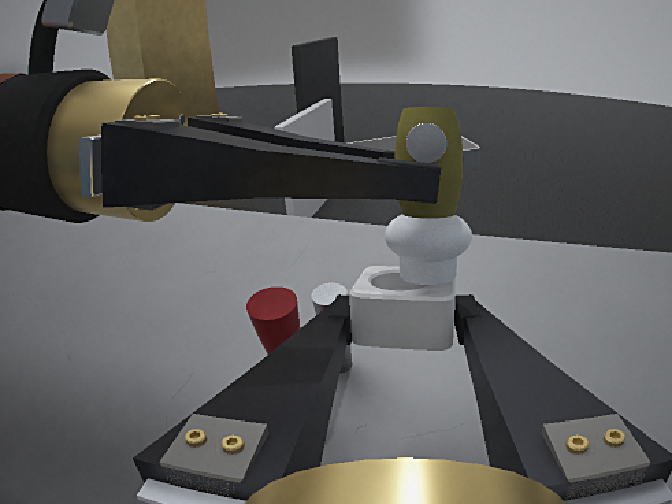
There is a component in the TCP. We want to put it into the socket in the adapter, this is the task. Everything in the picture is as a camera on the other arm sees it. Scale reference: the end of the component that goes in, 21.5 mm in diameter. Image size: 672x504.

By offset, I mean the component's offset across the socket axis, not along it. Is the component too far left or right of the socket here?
right
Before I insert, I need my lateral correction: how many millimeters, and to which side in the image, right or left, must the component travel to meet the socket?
10 mm, left
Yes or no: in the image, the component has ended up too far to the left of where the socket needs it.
No
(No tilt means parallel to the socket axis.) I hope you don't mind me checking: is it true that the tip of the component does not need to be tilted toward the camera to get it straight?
Yes
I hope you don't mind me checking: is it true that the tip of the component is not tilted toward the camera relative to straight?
No
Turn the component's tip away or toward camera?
away
